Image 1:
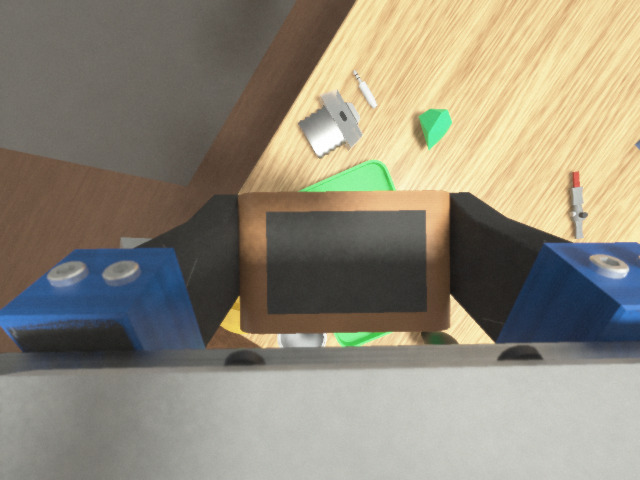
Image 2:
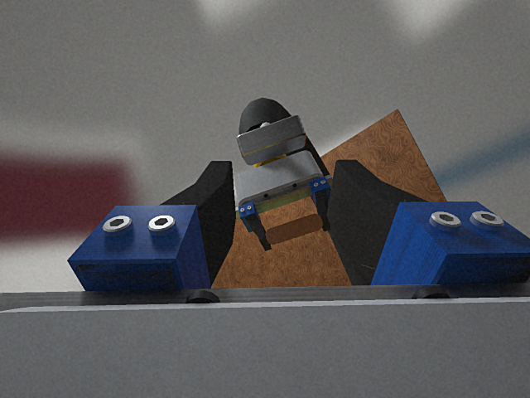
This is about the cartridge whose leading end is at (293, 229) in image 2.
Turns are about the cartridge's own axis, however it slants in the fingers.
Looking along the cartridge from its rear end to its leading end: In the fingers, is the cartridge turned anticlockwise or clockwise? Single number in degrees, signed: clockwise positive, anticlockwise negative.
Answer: -0.4

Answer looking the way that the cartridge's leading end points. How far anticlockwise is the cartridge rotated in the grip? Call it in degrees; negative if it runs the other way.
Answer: 0.4
